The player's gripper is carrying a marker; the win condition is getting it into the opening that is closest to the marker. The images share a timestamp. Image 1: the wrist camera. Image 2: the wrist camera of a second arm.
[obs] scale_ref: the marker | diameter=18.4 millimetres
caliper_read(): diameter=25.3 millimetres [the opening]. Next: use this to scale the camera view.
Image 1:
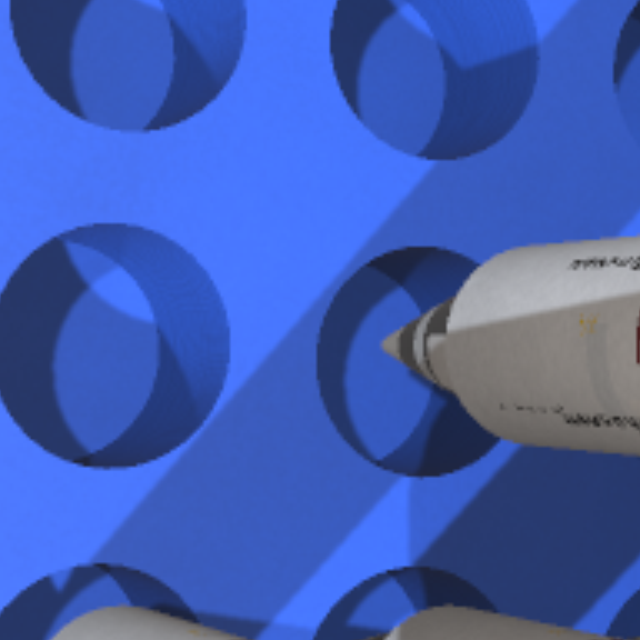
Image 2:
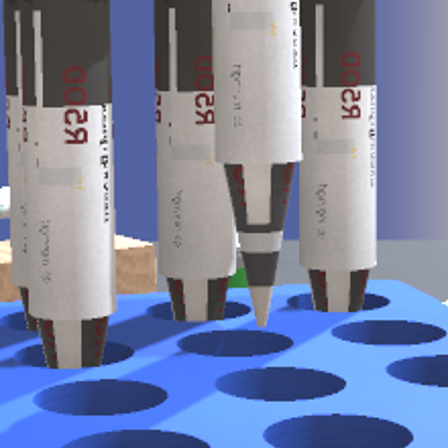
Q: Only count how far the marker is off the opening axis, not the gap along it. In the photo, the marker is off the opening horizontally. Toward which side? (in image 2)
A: The right side

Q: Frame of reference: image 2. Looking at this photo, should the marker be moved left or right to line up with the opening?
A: It should be moved left.

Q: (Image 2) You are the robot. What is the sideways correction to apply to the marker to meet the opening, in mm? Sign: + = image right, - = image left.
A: -5.8 mm
